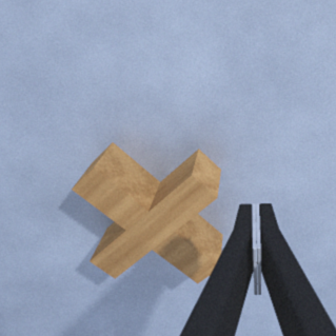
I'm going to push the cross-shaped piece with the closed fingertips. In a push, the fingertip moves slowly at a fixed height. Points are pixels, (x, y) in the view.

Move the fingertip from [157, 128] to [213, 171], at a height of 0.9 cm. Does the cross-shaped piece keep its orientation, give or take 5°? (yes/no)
no
